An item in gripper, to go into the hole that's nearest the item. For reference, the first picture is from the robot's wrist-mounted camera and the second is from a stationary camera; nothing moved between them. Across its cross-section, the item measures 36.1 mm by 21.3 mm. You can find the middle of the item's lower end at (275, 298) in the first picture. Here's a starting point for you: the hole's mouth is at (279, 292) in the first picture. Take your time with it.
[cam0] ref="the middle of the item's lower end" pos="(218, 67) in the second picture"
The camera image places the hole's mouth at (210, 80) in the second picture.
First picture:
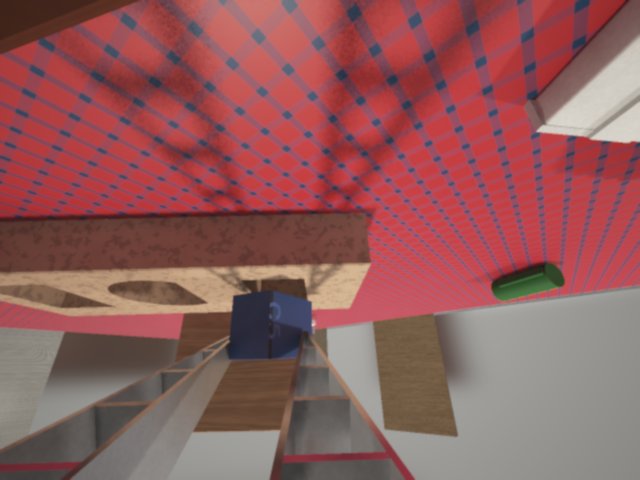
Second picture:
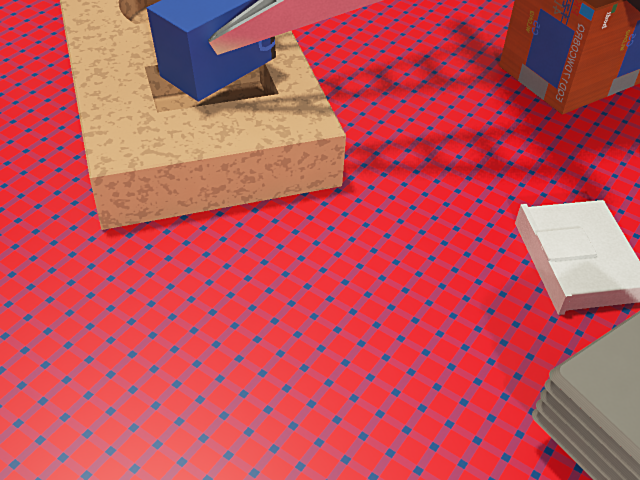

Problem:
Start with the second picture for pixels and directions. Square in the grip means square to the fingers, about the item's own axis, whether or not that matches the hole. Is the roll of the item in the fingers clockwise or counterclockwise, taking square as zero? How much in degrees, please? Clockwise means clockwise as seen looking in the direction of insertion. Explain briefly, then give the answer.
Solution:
Across its leading end, its midline runs from (178, 89) to (256, 46)
Square in the fingers, that would run from (168, 76) to (267, 57)
So it's rolled about 28° counterclockwise
So: 28° counterclockwise

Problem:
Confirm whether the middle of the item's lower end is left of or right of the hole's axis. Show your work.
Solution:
Leading end at (218, 67), hole at (210, 80)
Gap along the axis ≈ 4.1 mm
Pushed straight in, it lands at (219, 76)
Its miss has a component of 8.8 px right
Scale that way ≈ 2.8 px/mm
Offset = 8.8 / 2.8 = 3.1 mm
So: right

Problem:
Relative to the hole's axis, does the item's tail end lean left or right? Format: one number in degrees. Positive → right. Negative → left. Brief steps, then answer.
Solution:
Leading end at (218, 67)
20 mm back along its center line: (212, 17)
If it were straight, that would be at (215, 17)
The difference has a component of 3.5 px left
At about 2.97 px/mm, that's 3.5 / 2.97 = 1.2 mm
Its tail end leans asin(1.2 / 20) = 3° that way, so its leading end points right
So: -3

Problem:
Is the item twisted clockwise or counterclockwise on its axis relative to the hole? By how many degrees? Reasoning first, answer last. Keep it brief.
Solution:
Across its leading end, its midline runs from (178, 89) to (256, 46)
Matched to the hole, that would run from (168, 76) to (267, 57)
So it's rolled about 28° counterclockwise
So: 28° counterclockwise
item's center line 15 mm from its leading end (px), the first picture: (274, 330)
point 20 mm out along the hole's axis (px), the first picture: (277, 332)
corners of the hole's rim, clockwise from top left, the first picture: (240, 280), (304, 278), (308, 300), (259, 302)
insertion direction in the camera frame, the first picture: [-0.03, -0.90, 0.43]
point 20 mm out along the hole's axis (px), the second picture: (207, 31)
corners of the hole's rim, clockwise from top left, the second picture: (144, 66), (259, 50), (279, 94), (157, 112)
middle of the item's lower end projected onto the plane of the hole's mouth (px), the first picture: (275, 290)

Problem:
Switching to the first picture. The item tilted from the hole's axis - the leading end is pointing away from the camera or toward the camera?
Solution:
toward

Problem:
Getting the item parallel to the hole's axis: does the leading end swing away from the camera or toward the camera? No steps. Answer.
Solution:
away
